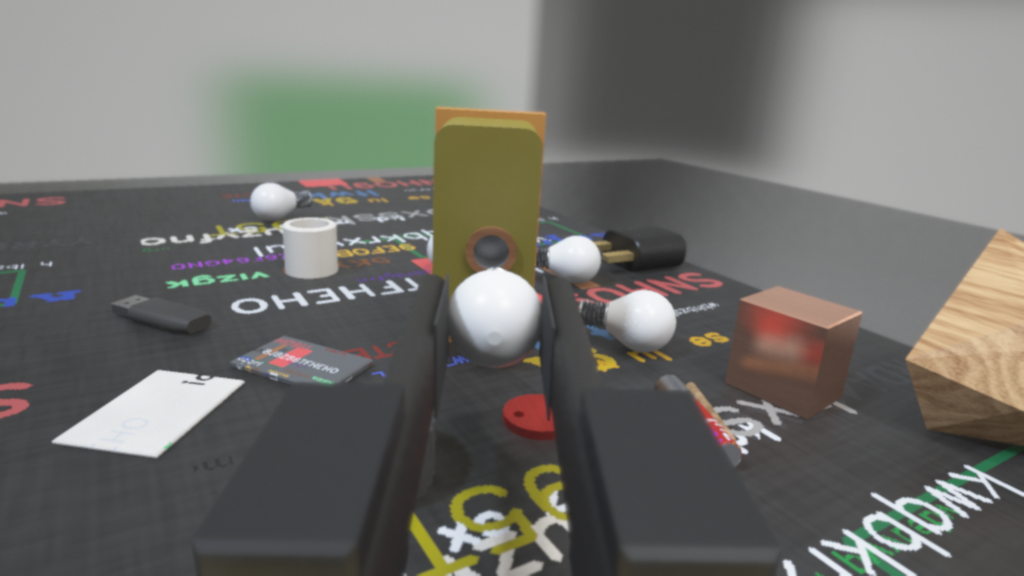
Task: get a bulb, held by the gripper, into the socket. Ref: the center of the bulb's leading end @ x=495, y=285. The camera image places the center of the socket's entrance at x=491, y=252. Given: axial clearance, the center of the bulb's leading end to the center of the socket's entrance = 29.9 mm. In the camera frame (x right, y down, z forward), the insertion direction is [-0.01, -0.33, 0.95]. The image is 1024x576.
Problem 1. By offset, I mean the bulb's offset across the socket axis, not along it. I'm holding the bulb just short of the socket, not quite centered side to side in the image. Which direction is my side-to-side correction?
Leftward.
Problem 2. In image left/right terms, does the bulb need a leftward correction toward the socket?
Yes
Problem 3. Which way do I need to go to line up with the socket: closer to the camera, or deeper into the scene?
Closer to the camera.
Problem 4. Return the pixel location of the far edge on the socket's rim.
x=490, y=269
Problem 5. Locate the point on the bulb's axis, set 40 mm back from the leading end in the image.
x=494, y=338
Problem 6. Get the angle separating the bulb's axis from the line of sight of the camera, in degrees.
19 degrees
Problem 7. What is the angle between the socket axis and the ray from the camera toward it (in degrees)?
16 degrees
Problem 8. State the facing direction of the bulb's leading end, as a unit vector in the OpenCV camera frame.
[-0.01, -0.33, 0.95]
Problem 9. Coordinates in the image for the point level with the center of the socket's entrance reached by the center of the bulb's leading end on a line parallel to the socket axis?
x=496, y=257
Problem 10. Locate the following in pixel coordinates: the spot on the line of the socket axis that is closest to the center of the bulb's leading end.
x=489, y=279
